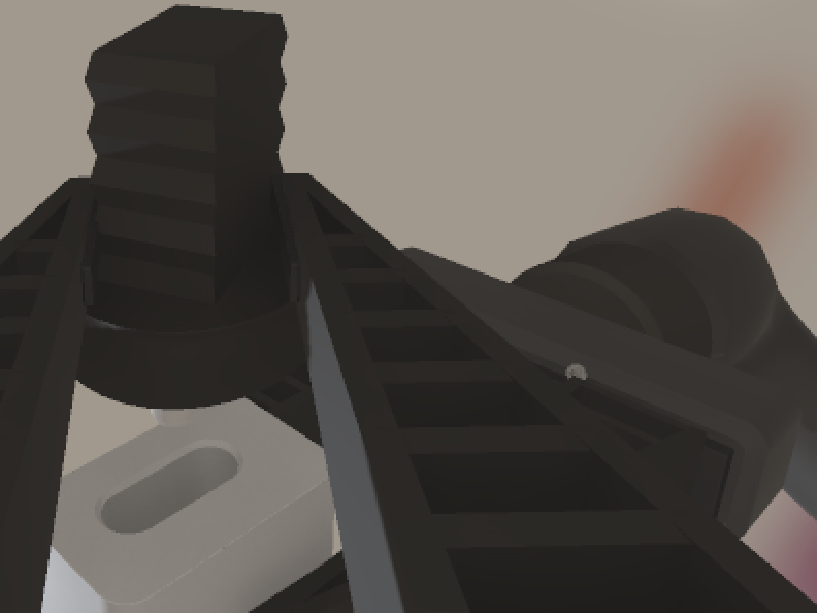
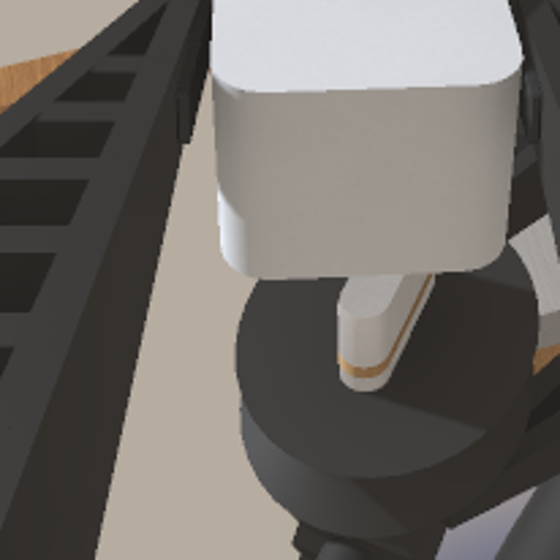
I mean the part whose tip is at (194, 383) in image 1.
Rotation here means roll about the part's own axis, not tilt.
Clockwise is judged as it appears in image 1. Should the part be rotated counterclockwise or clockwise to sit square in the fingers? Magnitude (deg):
23° counterclockwise

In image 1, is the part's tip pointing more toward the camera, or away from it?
Away

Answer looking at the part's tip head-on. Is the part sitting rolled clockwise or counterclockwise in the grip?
Counterclockwise

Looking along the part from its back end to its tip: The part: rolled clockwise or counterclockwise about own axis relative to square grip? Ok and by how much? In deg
23° clockwise

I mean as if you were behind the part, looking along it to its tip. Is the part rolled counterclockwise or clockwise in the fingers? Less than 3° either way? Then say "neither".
Clockwise
